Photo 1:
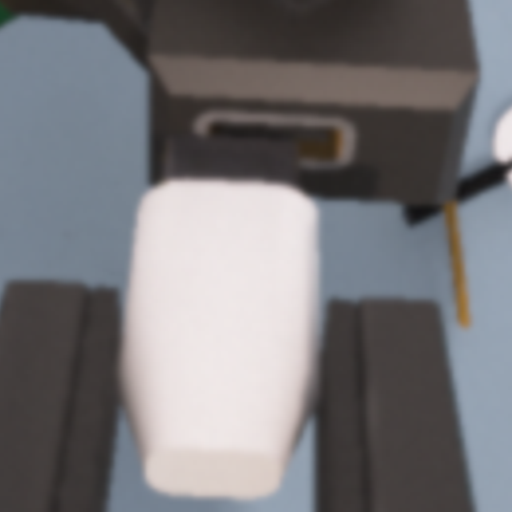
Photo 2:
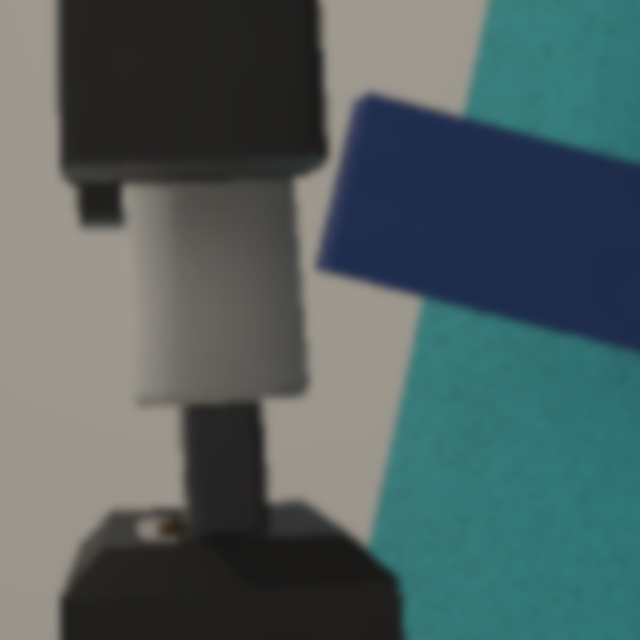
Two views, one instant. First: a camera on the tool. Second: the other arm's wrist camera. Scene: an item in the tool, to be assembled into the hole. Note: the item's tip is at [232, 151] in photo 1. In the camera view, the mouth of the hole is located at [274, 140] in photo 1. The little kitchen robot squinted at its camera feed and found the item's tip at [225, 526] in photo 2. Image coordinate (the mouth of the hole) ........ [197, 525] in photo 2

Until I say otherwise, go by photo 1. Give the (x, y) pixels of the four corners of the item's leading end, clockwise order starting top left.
[166, 131], [299, 138], [296, 171], [165, 164]

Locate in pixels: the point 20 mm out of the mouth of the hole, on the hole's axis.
[269, 357]

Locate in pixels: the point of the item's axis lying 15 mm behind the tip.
[223, 305]

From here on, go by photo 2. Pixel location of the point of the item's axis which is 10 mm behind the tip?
[215, 348]

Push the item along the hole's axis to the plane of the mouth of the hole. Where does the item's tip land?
[225, 530]

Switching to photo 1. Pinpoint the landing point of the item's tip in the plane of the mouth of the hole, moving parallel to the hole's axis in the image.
[232, 149]

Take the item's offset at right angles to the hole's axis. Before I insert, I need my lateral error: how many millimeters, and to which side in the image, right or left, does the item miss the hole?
3.7 mm, left

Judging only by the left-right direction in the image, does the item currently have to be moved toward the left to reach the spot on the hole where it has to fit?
No

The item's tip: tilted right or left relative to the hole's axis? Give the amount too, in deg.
0.0°

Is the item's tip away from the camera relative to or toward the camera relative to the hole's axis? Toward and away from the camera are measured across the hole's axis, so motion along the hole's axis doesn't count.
away

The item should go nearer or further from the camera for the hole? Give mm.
Nearer, 1.4 mm.

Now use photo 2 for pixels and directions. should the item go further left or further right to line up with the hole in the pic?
further left
